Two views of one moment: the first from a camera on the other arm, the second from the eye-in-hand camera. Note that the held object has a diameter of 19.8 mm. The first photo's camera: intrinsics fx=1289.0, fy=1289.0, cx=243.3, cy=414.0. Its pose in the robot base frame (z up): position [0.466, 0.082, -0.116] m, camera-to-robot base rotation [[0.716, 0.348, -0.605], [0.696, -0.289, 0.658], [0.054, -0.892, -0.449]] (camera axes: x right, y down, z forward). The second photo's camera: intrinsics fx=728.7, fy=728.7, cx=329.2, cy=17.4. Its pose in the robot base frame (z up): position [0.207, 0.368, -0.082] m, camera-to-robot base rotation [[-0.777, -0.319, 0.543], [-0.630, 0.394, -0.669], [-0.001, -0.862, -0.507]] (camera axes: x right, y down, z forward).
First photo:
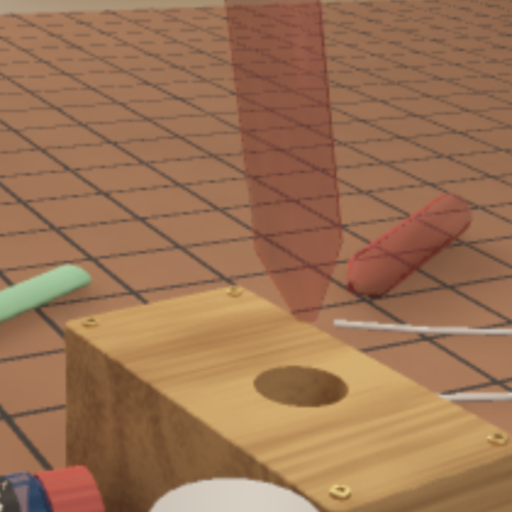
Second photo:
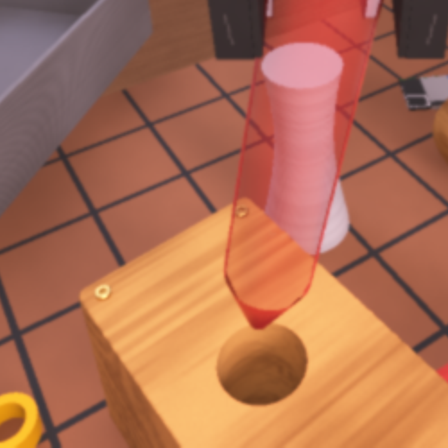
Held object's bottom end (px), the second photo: (258,320)
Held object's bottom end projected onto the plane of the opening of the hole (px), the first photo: (301,384)
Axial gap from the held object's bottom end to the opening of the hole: 0.0166 m
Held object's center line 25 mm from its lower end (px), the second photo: (272,248)
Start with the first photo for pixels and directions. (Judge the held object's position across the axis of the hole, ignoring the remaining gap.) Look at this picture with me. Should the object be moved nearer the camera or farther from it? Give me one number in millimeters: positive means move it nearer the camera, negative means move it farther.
+0.8 mm
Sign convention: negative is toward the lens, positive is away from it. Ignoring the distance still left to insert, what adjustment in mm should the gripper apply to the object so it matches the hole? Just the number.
-0.8
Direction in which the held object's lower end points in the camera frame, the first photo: [0.12, 0.91, 0.41]
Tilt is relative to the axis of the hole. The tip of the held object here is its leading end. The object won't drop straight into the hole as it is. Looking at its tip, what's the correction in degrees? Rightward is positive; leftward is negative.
-10°
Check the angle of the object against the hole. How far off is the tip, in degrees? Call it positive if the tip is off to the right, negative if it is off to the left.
+10°
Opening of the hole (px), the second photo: (262,361)
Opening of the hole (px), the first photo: (301,386)
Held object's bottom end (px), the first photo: (306,319)
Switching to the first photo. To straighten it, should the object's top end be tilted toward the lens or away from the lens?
Toward the lens, 2 degrees.
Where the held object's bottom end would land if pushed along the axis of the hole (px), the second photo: (261,364)
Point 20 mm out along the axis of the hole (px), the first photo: (307,307)
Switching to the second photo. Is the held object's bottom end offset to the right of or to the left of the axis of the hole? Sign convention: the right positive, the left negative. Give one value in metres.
-0.0002
